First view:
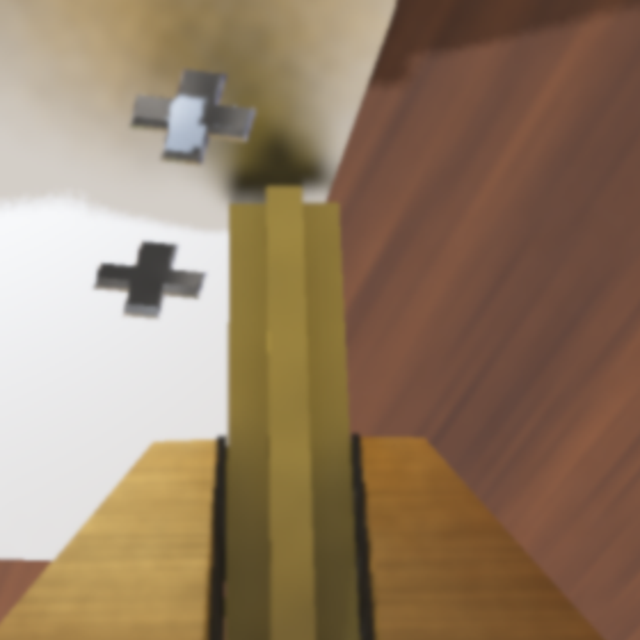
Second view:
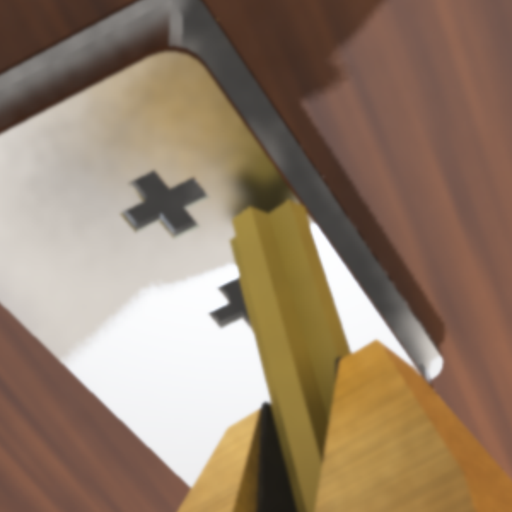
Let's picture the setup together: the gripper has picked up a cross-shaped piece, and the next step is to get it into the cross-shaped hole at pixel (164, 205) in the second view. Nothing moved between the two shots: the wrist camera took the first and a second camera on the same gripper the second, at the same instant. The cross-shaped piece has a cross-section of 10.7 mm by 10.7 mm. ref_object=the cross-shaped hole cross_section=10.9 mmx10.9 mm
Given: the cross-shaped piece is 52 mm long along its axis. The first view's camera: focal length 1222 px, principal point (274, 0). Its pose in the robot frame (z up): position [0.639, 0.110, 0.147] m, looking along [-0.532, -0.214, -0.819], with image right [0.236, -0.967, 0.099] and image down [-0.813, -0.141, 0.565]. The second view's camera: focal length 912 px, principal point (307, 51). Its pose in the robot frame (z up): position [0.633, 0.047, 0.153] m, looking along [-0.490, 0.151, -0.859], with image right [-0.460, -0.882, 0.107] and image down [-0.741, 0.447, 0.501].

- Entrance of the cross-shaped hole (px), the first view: (192, 118)
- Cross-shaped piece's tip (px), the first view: (283, 209)
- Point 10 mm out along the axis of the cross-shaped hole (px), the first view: (197, 192)
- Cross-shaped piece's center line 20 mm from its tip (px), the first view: (287, 415)
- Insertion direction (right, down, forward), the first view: [-0.10, -0.56, 0.82]
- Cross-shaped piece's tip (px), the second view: (266, 222)
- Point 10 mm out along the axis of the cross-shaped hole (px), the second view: (162, 257)
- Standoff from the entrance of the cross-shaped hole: 2.1 mm
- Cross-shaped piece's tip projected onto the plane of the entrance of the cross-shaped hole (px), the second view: (265, 212)
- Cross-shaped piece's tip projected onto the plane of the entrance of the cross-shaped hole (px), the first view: (281, 194)
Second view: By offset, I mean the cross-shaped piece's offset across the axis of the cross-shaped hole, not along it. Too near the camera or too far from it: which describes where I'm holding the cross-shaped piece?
Too far from it.
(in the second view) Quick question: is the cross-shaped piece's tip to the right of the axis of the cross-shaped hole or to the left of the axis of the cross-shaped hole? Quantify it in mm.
13.4 mm right
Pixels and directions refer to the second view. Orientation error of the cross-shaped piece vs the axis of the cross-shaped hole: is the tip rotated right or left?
Left
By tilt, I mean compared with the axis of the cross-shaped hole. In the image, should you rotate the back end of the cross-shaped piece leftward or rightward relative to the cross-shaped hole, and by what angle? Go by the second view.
Leftward, 10.4°
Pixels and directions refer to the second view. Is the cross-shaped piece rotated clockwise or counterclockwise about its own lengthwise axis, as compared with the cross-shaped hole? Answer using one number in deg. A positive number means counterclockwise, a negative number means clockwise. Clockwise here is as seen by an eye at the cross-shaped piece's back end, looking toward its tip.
14.5
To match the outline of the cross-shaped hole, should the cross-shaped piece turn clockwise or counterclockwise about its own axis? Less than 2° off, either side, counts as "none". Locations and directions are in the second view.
Clockwise
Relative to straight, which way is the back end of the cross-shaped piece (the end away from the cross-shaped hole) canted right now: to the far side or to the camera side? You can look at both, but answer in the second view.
Far side
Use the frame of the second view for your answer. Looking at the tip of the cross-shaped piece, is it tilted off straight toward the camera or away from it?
Toward
